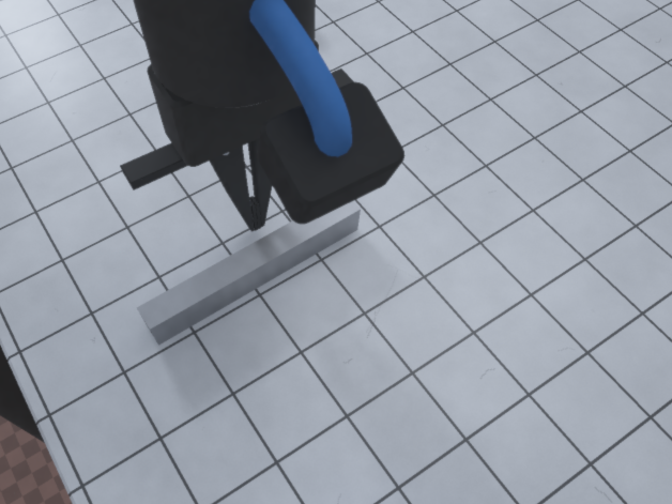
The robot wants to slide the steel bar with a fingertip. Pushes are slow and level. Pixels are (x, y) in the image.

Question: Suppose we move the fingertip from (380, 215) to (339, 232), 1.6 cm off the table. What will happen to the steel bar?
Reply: It slides along with almost no turn.
